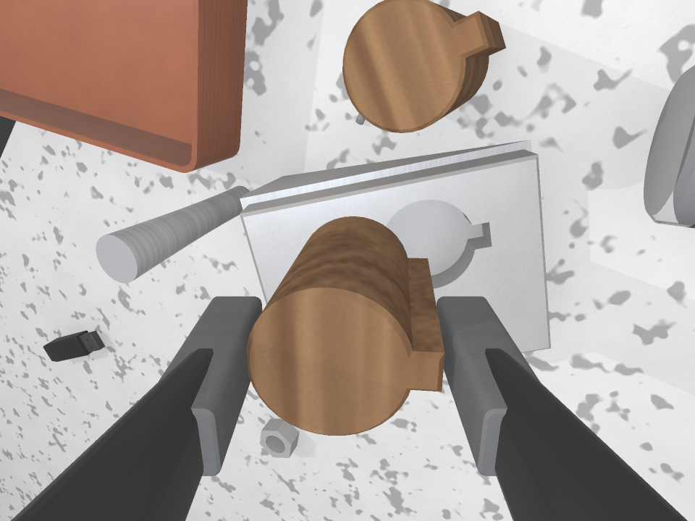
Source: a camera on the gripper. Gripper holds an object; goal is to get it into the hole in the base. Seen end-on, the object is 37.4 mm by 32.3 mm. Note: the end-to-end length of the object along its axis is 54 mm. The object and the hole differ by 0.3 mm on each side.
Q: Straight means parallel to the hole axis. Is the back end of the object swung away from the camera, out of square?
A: No
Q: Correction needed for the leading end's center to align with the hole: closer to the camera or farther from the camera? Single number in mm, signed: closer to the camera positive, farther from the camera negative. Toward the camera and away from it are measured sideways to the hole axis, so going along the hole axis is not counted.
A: -6.5
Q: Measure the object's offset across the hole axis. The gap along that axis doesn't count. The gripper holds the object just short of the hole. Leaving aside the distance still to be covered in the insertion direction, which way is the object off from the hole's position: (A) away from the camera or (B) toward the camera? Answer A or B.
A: B
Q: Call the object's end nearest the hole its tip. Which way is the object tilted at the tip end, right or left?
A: Right
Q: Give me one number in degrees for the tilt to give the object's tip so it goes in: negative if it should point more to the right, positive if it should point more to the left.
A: +4.3°
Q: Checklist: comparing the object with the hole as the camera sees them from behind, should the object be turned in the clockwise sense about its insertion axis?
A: No
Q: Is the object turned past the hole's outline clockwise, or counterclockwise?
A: clockwise
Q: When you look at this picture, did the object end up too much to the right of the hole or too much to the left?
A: left
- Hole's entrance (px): [427, 246]
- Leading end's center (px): [354, 268]
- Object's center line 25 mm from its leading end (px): [345, 303]
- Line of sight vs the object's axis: 21.1°
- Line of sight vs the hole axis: 20.1°
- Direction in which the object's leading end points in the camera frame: [0.10, -0.33, 0.94]
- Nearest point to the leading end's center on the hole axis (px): [439, 271]
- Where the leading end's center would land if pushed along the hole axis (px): [355, 243]
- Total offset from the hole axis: 25.2 mm
